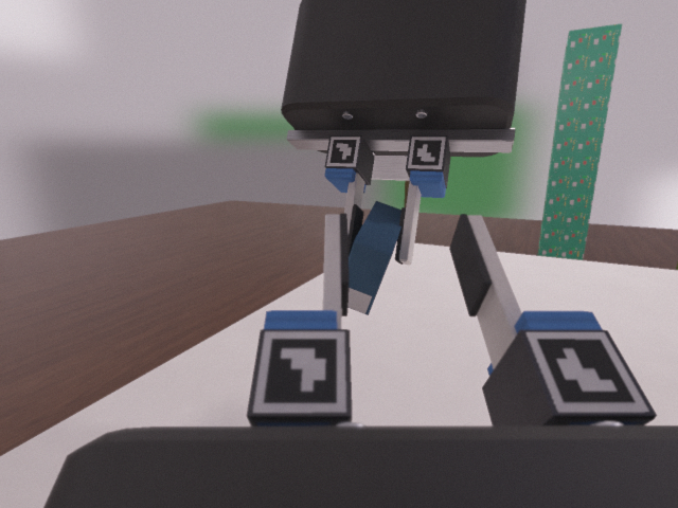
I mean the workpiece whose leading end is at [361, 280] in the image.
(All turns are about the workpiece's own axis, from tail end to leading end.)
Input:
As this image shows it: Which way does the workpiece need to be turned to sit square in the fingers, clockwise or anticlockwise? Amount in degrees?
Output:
Anticlockwise, 19°
